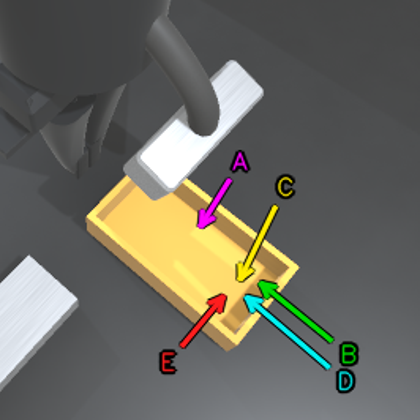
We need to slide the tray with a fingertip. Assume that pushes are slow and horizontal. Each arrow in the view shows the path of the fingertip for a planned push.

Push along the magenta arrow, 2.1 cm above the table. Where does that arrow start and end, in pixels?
From (229, 180) to (201, 225)

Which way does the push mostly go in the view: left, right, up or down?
down

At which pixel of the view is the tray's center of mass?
(186, 249)

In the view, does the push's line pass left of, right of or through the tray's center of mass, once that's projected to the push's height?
Through it

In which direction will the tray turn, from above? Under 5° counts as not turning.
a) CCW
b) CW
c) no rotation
c
